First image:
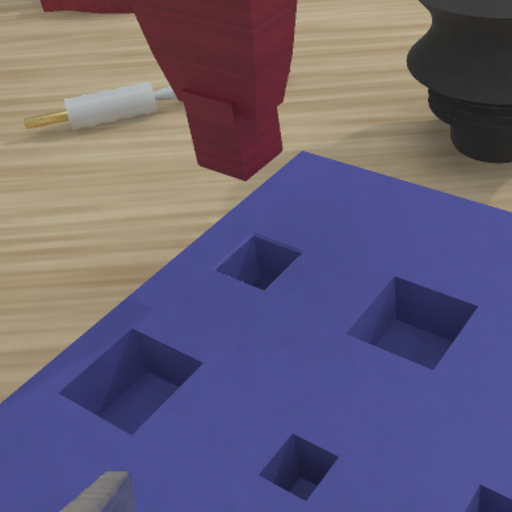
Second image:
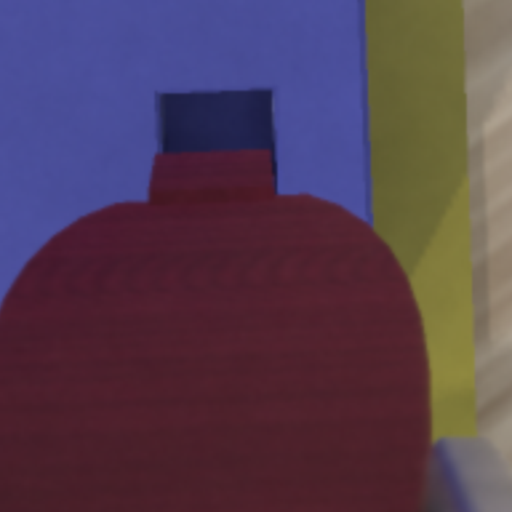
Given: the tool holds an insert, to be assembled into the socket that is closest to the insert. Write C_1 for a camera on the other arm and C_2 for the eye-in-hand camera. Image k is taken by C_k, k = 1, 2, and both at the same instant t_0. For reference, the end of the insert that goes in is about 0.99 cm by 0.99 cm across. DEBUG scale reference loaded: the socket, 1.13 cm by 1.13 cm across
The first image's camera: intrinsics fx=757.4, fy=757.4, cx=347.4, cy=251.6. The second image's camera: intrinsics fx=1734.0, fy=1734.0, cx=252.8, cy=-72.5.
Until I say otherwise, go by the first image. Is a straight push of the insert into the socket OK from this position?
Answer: Yes. It's lined up and straight, so guide it straight in.
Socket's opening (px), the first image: (257, 260)
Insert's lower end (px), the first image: (241, 159)
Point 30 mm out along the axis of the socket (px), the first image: (230, 113)
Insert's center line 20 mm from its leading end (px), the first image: (219, 43)
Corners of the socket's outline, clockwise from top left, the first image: (214, 268), (252, 233), (301, 251), (263, 288)
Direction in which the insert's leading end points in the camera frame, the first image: [0.07, 0.77, 0.64]
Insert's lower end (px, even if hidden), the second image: (214, 206)
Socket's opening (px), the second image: (219, 148)
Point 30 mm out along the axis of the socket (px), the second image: (217, 230)
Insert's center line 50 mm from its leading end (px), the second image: (209, 425)
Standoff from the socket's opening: 21.5 mm
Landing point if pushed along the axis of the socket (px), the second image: (216, 150)
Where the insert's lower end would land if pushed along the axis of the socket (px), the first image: (260, 259)
